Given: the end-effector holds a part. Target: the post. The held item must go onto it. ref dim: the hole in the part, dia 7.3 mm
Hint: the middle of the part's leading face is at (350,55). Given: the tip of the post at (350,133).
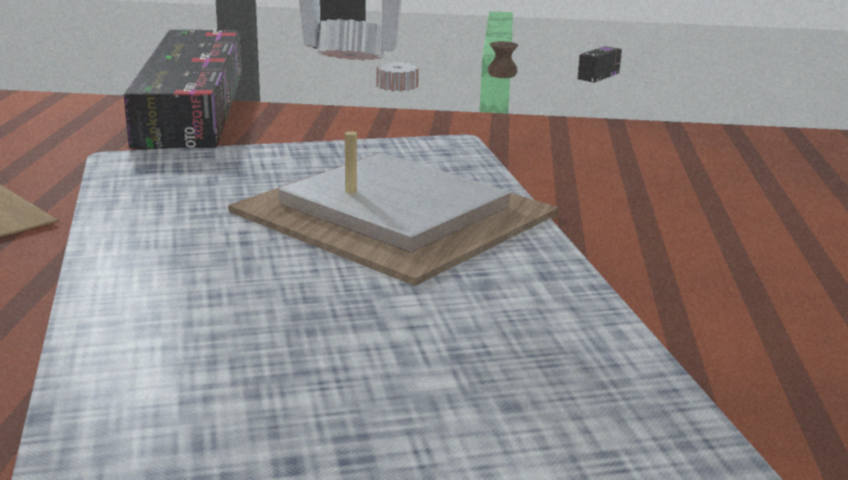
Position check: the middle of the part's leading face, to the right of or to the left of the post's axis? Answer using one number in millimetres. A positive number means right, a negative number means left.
0.1
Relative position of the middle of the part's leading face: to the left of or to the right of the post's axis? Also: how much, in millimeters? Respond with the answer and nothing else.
right, 0.1 mm
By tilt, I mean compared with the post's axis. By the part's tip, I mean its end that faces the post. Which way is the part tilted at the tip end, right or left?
Left
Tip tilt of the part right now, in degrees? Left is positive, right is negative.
+4°
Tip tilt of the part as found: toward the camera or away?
As found, the tip is tilted 21° toward the camera.
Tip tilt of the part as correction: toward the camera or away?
As correction, the tip should be tilted 21° away from the camera.
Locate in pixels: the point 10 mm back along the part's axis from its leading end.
(351,35)
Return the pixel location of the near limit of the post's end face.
(350,135)
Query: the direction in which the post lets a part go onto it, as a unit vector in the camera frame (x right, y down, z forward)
[-0.02, 0.92, 0.40]
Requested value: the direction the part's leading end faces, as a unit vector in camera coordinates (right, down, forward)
[-0.06, 1.00, 0.04]
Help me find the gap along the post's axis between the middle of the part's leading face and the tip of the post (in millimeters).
41.3 mm
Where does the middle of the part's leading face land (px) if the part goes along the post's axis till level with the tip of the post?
(350,133)
